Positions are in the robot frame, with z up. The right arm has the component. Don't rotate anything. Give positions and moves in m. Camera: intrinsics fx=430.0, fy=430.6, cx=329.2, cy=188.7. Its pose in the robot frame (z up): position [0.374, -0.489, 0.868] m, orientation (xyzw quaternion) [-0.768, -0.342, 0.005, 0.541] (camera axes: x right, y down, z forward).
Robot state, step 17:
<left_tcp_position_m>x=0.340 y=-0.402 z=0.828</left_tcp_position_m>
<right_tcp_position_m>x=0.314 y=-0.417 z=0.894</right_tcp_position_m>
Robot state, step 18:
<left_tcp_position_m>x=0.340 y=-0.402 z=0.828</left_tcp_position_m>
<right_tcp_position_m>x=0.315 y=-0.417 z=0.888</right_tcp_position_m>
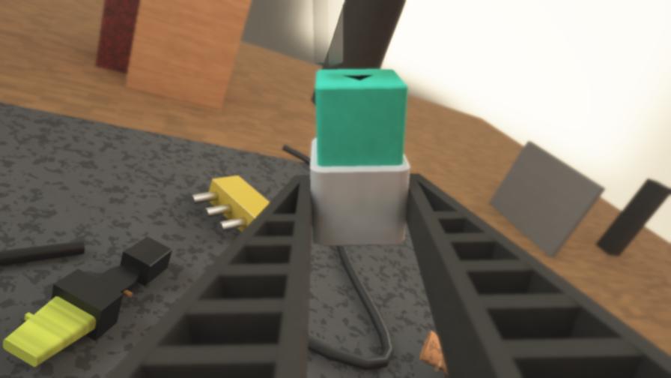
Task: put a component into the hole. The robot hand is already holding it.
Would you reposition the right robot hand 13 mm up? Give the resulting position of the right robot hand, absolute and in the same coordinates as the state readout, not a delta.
x=0.315 y=-0.417 z=0.901
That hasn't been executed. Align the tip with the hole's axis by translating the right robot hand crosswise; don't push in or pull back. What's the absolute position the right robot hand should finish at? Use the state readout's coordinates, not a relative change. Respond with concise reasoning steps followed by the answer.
Now at x=0.315 y=-0.417 z=0.888
Move by x=0.005 y=0.003 z=0.002
x: 0.315 + 0.005 = 0.320
y: -0.417 + 0.003 = -0.414
z: 0.888 + 0.002 = 0.890
Final answer: x=0.320 y=-0.414 z=0.890
